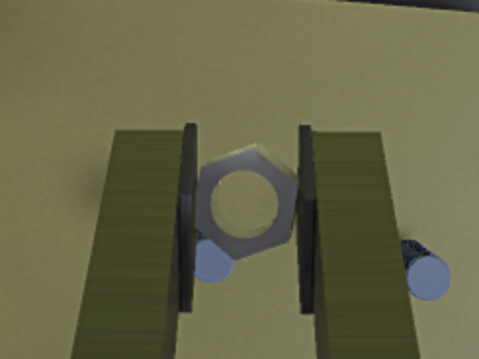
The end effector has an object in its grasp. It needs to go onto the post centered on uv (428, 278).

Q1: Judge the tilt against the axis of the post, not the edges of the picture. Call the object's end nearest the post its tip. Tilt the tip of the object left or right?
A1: Left
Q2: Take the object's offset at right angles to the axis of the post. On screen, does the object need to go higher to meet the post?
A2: No
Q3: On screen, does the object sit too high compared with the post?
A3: Yes
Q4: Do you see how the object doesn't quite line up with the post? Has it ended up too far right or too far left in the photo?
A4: It's ended up too far left.
